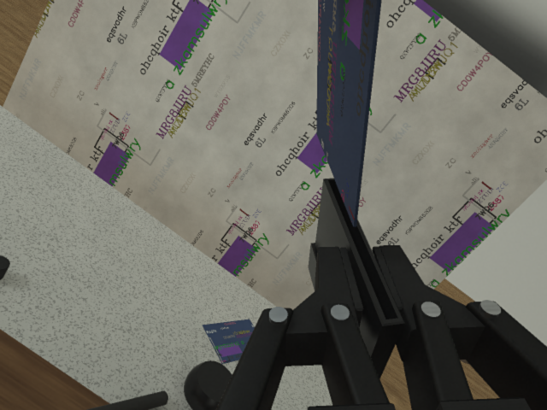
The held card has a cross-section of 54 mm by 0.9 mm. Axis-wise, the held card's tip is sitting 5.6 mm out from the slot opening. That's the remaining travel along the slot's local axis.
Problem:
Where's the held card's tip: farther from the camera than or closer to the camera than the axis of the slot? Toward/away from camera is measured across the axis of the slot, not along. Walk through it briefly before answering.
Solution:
Leading end at (333, 173), slot at (356, 236)
Gap along the axis ≈ 5.6 mm
Pushed straight in, it lands at (331, 185)
Its miss has a component of 45.0 px farther from the camera
Scale that way ≈ 2.02 px/mm
Offset = 45.0 / 2.02 = 22.3 mm
=> Farther
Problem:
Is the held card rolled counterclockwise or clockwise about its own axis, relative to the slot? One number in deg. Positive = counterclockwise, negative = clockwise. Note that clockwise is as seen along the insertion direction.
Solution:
-2
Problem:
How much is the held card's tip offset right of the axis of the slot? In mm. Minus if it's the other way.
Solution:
-10.8
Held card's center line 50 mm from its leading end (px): (341, 14)
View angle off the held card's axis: 54 deg
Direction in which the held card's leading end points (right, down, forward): [0.06, 0.77, 0.64]
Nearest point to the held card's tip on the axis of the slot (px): (359, 223)
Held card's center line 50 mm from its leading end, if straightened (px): (356, 15)
